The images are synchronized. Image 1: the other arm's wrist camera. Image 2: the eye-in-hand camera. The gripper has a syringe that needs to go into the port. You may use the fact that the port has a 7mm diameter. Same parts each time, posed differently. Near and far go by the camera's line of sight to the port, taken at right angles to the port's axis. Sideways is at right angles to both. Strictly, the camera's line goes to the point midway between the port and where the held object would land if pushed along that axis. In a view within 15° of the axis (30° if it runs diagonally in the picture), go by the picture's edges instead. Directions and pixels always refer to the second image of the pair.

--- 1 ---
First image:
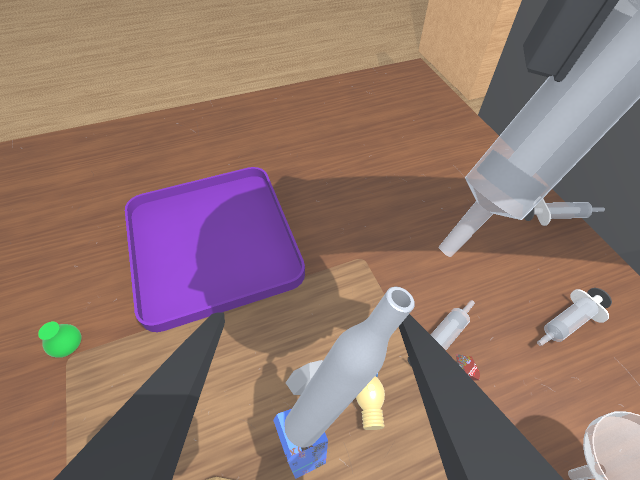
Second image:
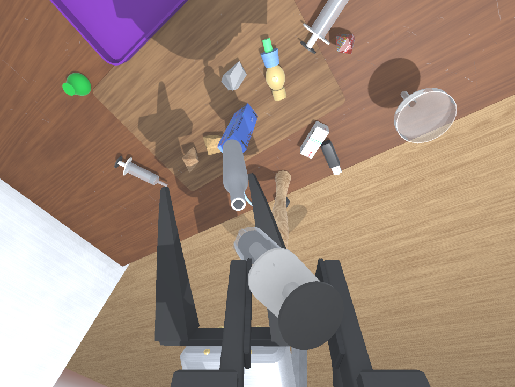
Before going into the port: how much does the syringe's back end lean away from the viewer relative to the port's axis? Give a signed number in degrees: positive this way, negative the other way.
-16

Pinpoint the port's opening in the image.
[238, 204]

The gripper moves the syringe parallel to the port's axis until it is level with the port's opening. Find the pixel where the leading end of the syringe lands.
[239, 208]

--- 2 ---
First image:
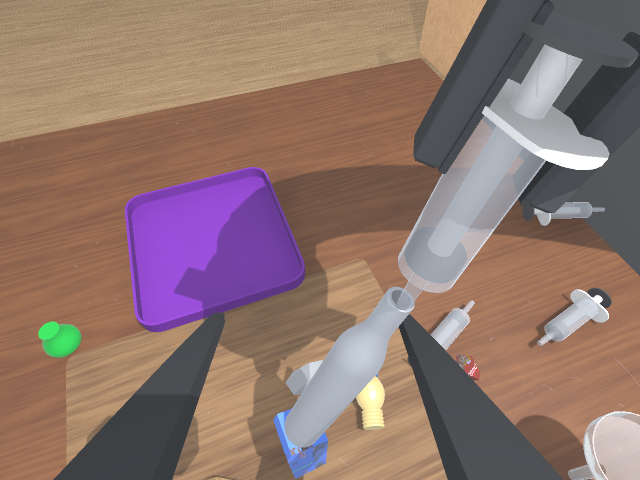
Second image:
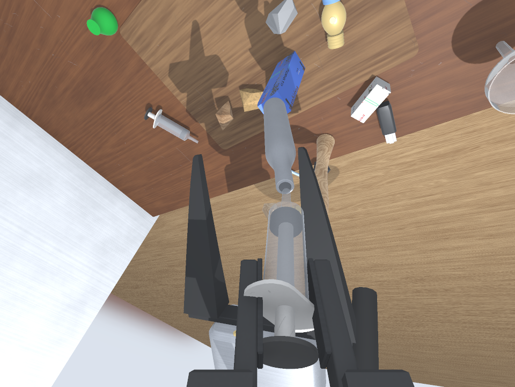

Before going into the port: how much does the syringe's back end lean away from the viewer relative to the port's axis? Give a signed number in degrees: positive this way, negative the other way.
1

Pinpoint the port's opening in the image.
[285, 187]

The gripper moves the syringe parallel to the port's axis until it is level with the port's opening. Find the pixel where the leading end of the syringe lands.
[286, 190]

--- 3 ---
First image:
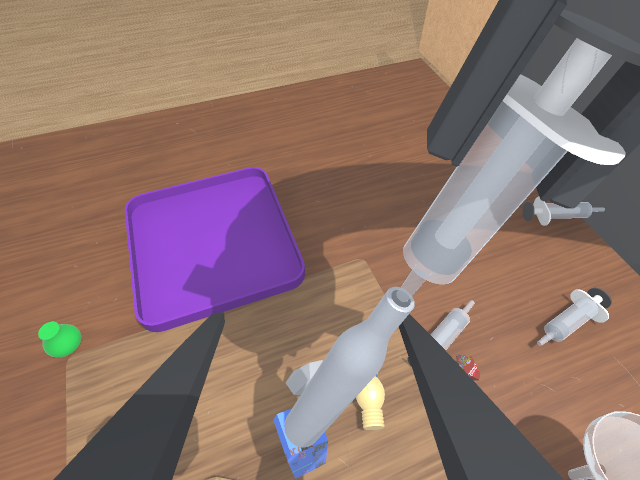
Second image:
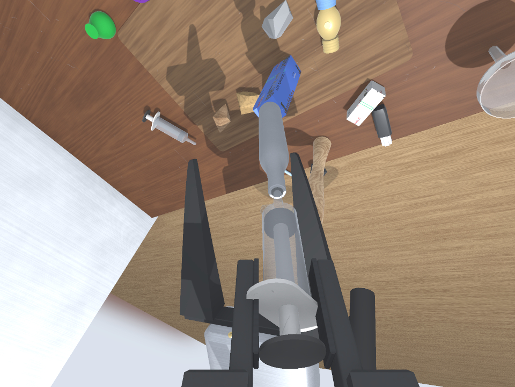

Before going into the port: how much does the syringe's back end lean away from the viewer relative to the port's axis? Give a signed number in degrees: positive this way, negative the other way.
0

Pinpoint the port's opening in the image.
[277, 192]

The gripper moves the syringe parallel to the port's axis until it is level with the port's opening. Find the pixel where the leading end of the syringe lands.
[277, 192]

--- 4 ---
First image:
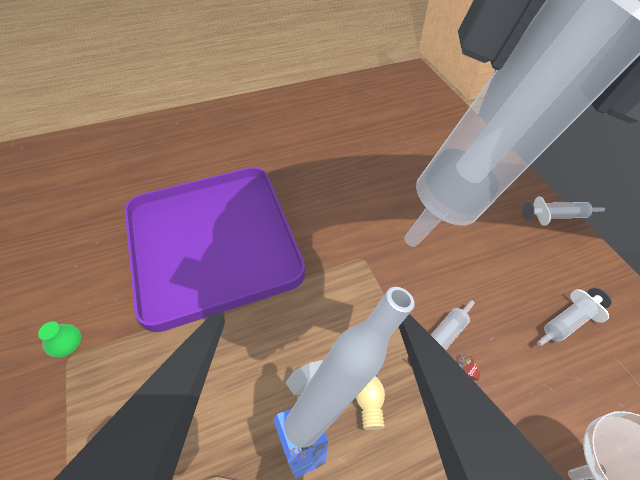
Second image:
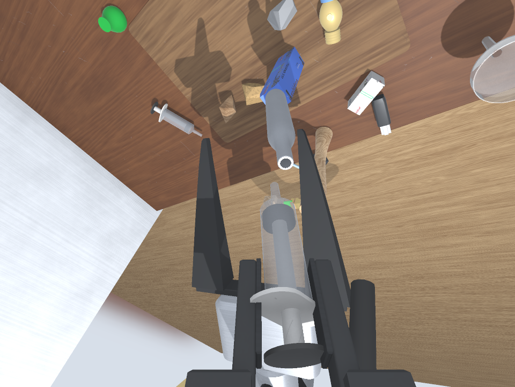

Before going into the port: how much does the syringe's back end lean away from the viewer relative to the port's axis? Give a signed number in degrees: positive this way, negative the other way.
7

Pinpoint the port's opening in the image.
[285, 163]

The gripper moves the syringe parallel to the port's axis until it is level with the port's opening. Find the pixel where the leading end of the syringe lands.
[272, 162]

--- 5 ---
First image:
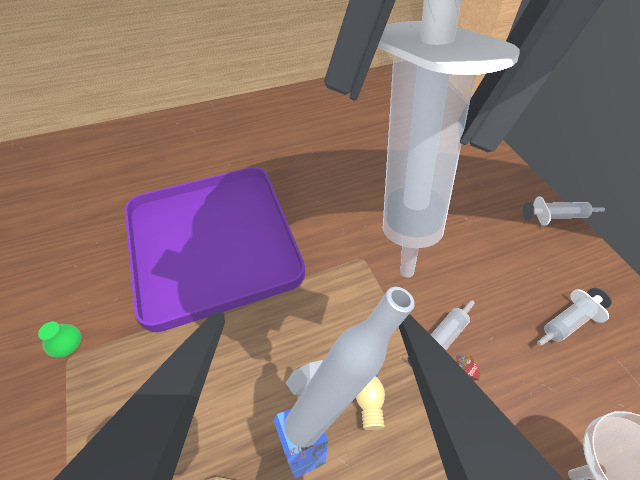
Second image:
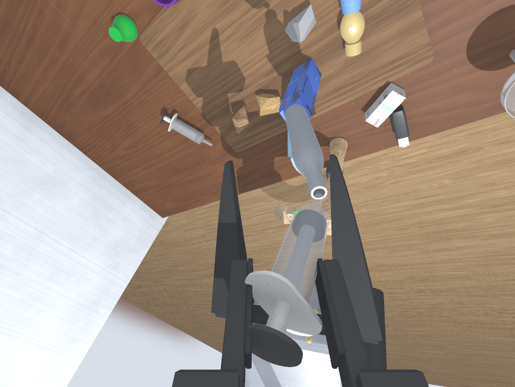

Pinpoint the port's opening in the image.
[319, 193]

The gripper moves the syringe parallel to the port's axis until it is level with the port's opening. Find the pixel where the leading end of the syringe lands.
[316, 187]

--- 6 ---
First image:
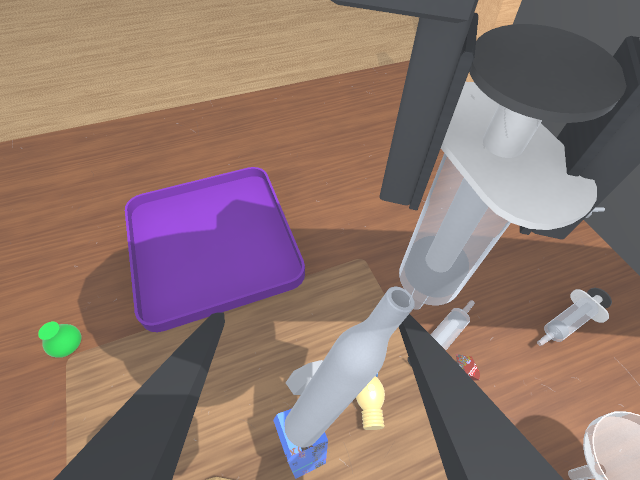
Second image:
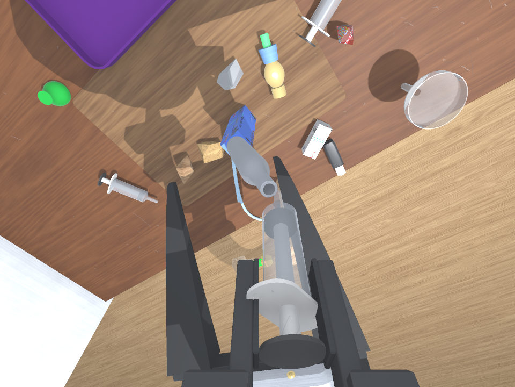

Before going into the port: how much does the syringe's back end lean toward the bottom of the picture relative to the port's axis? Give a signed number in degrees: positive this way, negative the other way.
16

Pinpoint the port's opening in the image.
[269, 189]

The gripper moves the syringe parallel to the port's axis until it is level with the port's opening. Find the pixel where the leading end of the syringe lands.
[276, 191]
